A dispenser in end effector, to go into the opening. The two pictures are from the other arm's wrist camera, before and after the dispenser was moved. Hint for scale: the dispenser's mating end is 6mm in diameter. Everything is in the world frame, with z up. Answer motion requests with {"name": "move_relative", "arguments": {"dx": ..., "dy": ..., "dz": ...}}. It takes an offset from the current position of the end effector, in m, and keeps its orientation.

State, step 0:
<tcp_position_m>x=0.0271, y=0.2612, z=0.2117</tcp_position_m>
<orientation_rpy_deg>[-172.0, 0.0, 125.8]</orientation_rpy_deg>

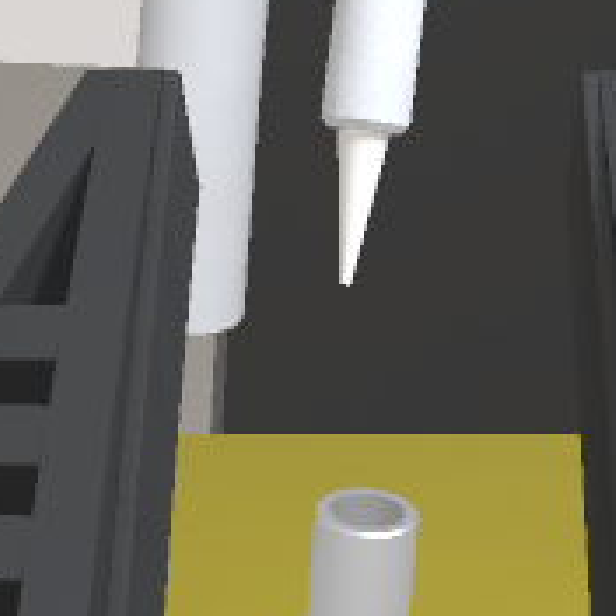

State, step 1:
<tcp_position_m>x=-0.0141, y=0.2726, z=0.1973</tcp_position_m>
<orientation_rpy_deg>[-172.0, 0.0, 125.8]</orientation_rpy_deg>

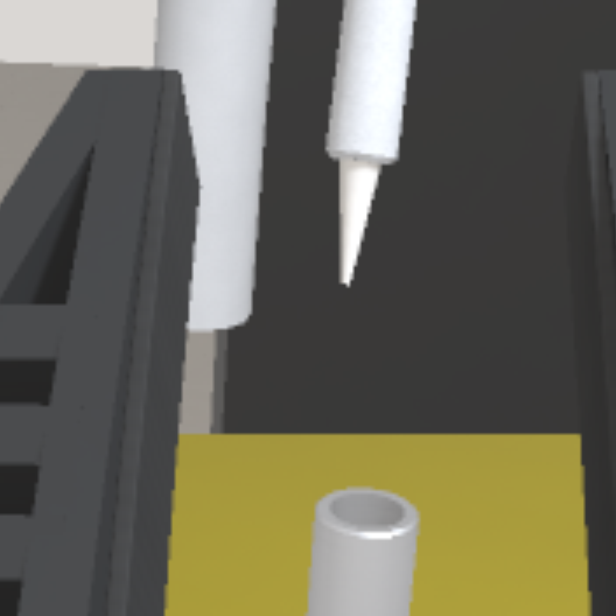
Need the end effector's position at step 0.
x=0.0271, y=0.2612, z=0.2117
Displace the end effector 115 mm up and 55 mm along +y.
{"name": "move_relative", "arguments": {"dx": 0.0000, "dy": 0.0550, "dz": 0.1150}}
